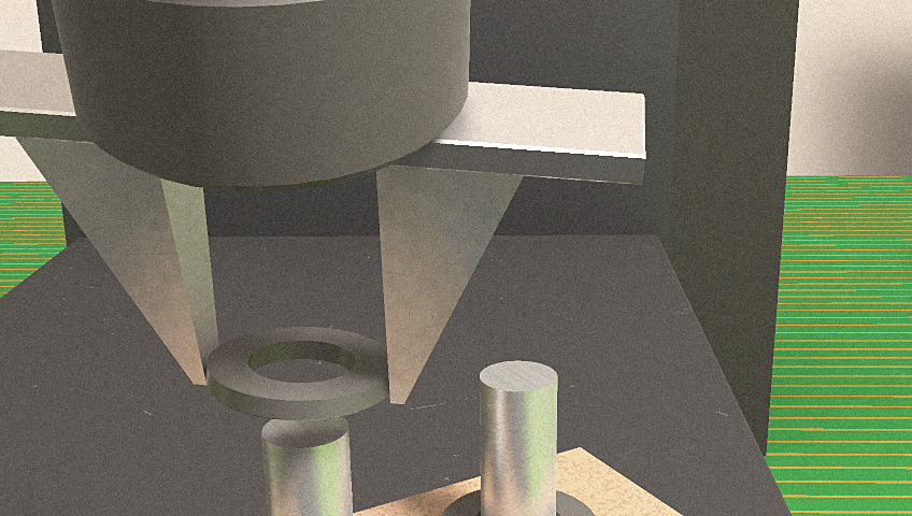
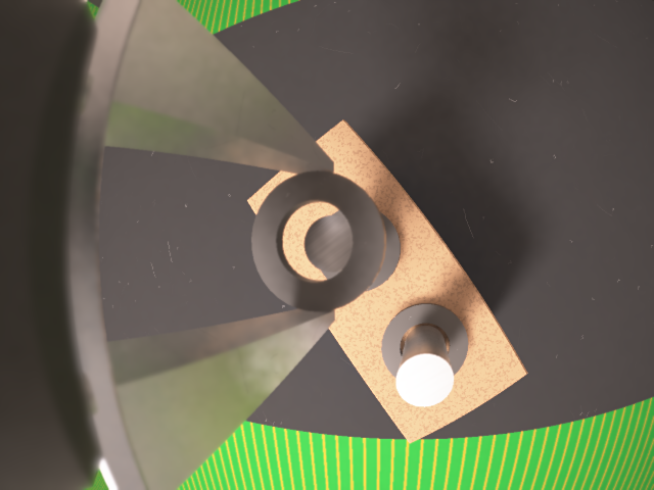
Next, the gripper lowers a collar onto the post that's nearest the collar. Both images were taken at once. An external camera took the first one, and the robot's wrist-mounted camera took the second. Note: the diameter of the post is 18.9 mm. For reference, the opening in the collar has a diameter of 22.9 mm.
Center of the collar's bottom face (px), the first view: [302, 379]
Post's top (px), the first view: [305, 428]
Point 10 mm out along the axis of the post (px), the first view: [302, 386]
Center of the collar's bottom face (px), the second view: [318, 241]
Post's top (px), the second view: [330, 243]
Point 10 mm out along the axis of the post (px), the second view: [320, 241]
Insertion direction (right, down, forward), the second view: [0.32, 0.05, 0.95]
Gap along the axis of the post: 11.6 mm
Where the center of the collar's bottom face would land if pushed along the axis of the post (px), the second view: [329, 243]
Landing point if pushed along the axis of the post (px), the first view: [305, 429]
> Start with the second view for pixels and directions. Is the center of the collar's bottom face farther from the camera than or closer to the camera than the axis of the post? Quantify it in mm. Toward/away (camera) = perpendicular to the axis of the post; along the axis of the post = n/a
0.3 mm farther
